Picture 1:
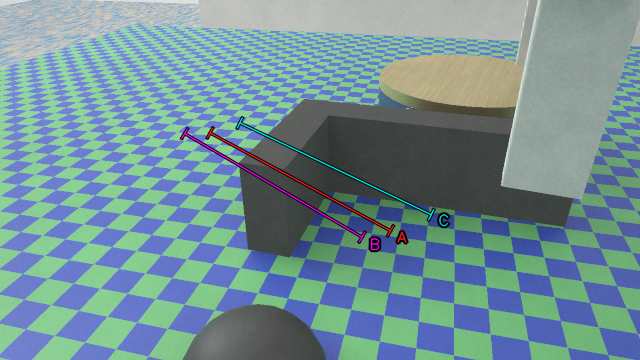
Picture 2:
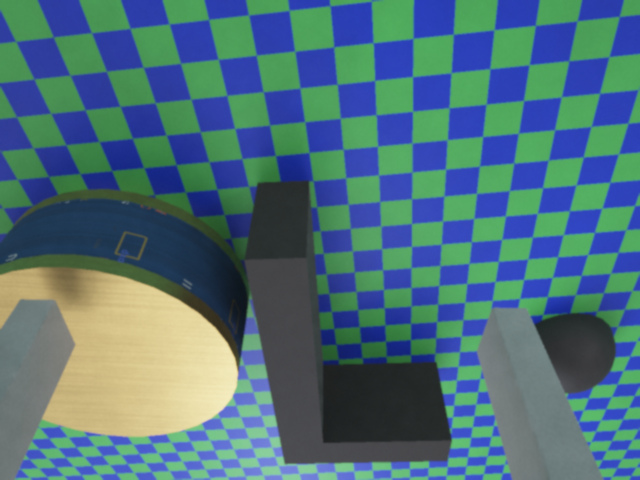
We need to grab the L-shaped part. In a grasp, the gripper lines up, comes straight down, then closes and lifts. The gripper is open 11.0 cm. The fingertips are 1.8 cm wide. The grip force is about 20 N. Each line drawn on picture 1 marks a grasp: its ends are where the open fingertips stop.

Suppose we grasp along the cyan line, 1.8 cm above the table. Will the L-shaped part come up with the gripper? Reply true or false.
true
